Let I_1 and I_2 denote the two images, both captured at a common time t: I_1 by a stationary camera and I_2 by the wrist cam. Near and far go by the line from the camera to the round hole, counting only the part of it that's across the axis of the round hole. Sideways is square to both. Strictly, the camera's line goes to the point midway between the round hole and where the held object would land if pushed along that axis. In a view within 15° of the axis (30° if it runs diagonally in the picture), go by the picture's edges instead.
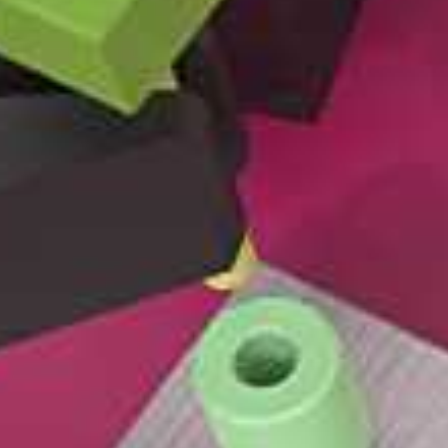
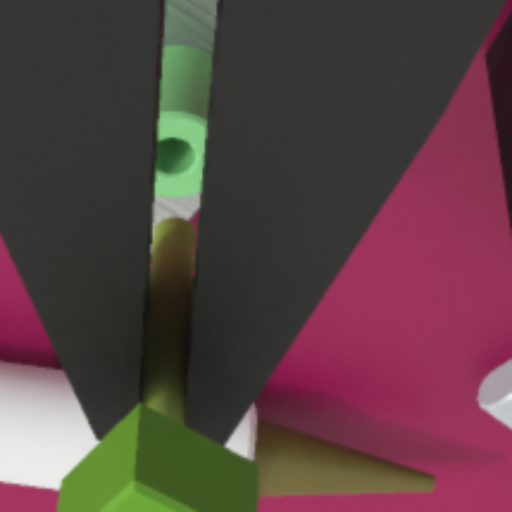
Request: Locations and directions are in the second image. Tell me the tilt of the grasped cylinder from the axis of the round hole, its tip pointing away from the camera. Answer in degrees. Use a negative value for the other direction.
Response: +2
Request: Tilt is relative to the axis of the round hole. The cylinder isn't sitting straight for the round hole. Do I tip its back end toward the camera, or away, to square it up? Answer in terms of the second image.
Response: Away
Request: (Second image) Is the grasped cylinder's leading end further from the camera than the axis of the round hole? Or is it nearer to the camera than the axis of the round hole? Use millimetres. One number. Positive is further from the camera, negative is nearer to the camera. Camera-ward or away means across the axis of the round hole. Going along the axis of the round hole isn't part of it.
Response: -0.1
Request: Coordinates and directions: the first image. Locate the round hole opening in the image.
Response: (264, 357)
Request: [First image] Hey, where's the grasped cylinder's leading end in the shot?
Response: (228, 264)
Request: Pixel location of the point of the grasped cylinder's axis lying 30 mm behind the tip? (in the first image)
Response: (117, 26)
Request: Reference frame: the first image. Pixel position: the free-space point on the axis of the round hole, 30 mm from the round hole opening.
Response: (171, 131)
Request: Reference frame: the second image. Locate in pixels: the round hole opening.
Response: (172, 158)
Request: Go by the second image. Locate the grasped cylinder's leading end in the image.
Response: (174, 233)
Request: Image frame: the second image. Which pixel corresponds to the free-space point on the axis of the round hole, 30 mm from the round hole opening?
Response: (157, 367)
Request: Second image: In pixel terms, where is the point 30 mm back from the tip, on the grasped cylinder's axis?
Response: (158, 460)
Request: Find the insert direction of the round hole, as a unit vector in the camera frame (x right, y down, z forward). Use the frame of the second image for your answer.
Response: [0.10, -0.76, 0.64]
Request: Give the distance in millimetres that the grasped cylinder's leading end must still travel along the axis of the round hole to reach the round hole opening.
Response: 11.8 mm
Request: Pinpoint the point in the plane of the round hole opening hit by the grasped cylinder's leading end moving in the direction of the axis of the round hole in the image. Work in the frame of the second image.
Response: (179, 157)
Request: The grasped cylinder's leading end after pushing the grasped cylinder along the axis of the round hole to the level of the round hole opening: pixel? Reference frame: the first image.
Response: (263, 349)
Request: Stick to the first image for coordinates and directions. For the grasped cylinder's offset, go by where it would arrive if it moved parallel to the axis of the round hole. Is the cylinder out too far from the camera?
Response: Yes
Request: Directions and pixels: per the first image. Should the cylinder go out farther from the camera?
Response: No
